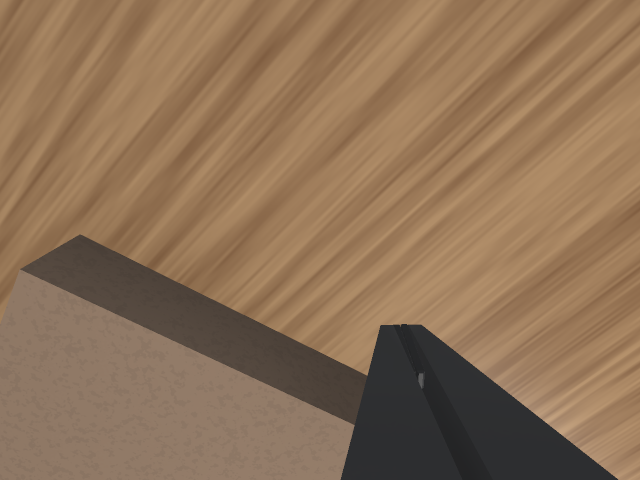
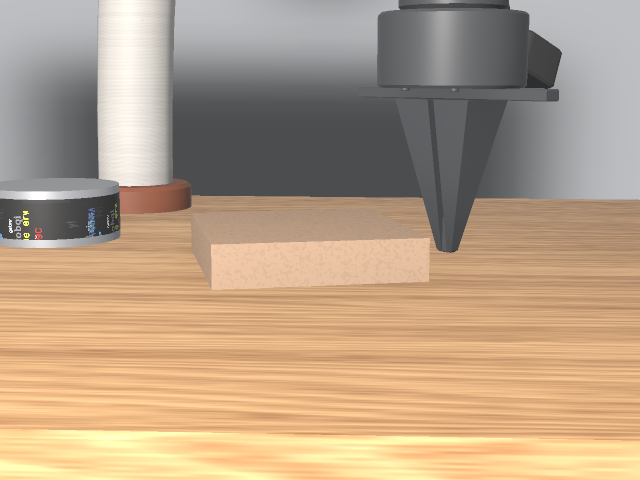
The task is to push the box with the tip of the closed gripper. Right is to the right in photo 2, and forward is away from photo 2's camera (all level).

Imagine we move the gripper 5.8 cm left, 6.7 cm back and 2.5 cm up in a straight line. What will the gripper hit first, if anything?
The box
